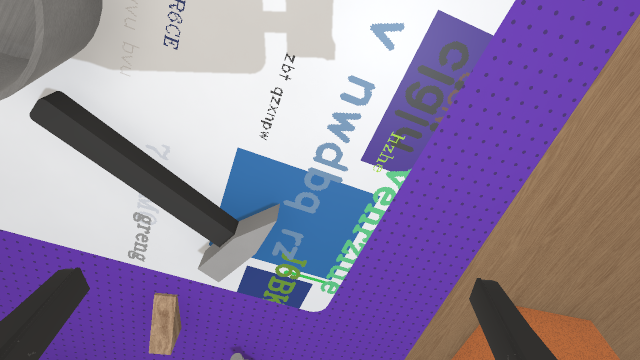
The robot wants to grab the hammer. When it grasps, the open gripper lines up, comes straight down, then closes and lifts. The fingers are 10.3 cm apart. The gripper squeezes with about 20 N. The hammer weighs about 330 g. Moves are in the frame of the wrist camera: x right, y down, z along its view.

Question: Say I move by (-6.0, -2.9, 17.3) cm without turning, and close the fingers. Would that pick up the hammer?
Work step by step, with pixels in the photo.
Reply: Open fingertips: (160, 175) and (295, 179)
Their height above the table: 1.3 cm
Way in: a finger hits the hammer at (158, 182).
Answer: No

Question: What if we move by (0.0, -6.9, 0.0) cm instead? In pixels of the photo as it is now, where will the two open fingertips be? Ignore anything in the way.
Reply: (84, 19) and (470, 30)

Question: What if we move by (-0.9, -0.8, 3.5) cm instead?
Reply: (126, 228) and (406, 235)

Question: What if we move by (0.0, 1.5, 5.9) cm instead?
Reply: (177, 272) and (412, 279)

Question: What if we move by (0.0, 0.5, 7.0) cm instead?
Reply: (186, 247) and (406, 253)

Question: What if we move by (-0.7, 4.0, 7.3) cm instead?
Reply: (174, 317) and (390, 323)
